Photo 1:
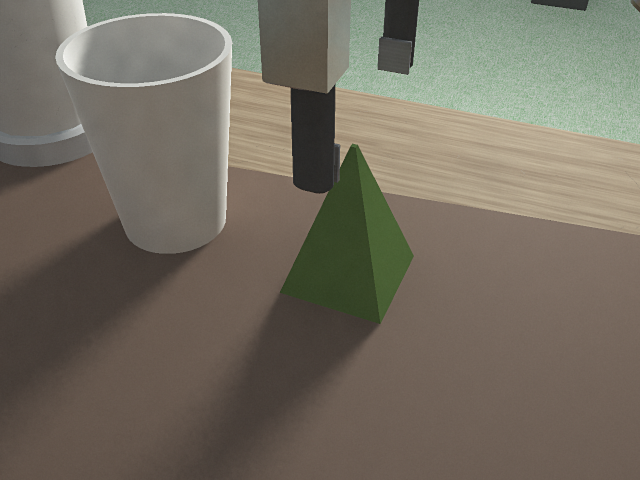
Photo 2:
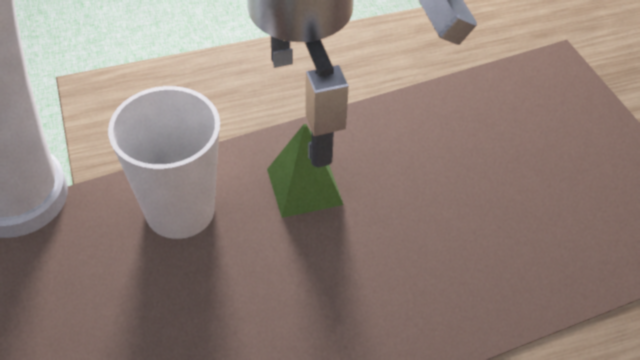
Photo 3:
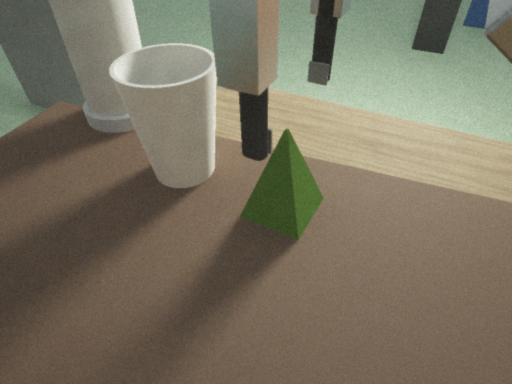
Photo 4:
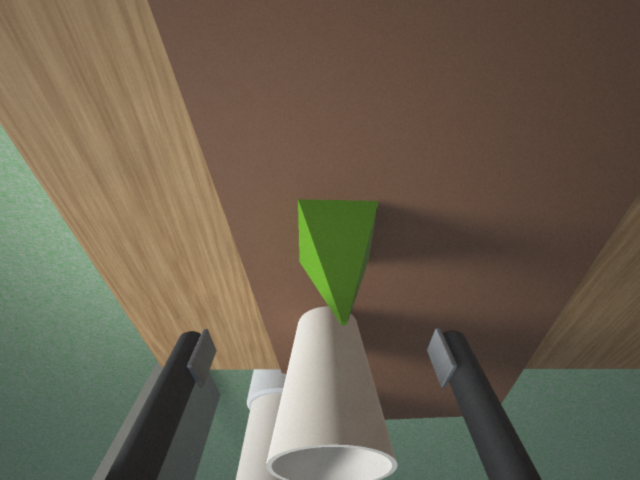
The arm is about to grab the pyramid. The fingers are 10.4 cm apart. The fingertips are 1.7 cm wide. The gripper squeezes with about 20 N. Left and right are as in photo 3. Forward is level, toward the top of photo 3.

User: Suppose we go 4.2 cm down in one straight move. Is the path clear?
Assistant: Yes
